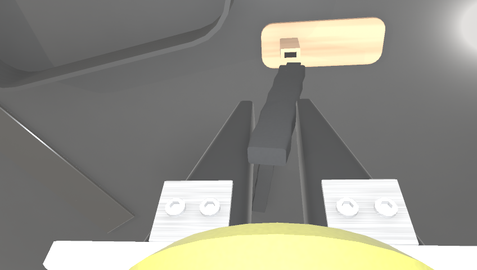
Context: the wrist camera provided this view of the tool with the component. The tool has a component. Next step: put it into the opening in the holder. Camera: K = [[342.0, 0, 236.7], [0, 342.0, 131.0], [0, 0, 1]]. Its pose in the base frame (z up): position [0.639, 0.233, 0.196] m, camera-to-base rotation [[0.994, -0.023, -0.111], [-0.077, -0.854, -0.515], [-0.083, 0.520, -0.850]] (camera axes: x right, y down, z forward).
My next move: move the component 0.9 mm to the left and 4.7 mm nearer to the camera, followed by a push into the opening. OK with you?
Not yet. That move goes the wrong way. Tilt the component's rear end 8 degrees to the right and 4 degrees further from the camera, pivoting on its leading end. Shift the component 0.9 mm to the left and 4.7 mm further from the camera. Then slide it straight in.

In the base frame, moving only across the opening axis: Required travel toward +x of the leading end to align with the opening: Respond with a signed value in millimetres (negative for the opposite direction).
-0.1

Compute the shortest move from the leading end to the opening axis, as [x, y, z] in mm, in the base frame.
[-0.1, -4.8, 0.0]

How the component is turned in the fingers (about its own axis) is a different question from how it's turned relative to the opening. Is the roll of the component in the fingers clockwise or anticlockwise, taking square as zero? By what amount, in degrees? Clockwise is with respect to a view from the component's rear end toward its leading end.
0 degrees
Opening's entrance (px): (290, 54)
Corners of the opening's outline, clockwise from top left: (284, 52), (296, 51), (296, 57), (284, 57)
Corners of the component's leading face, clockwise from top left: (287, 62), (300, 62), (300, 68), (287, 68)
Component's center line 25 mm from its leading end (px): (287, 85)
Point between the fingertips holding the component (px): (274, 113)
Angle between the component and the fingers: 18 degrees
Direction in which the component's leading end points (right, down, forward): [0.23, -0.48, 0.85]
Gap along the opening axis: 28.1 mm
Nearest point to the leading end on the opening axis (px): (293, 75)
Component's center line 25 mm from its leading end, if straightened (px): (297, 88)
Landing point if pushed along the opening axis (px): (290, 45)
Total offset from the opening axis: 4.8 mm
